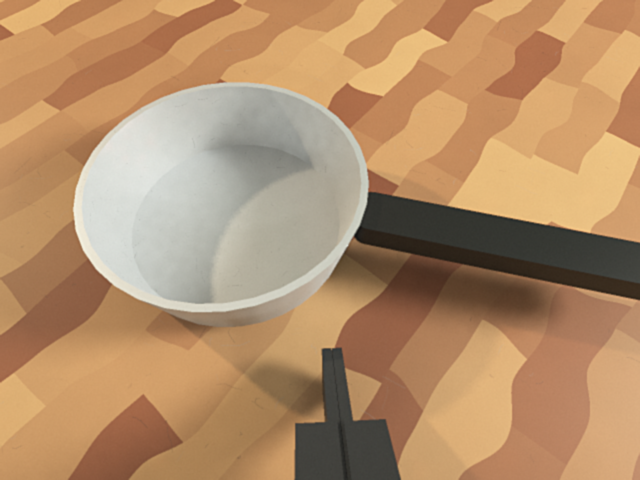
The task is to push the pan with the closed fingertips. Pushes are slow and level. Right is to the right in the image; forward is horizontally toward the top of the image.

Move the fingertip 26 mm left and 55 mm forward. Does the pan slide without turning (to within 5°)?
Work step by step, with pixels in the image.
The push goes from (331, 368) to (279, 260).
In the image, it goes mostly up.
The center of mass is at (255, 212). Projected to the push's height, it's at (256, 219).
The push's line passes through the center of mass.
Pushing up, through the center of mass, slides it with almost no turn.
Answer: Yes.

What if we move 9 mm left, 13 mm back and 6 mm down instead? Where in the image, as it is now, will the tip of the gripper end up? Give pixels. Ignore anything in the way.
(312, 401)
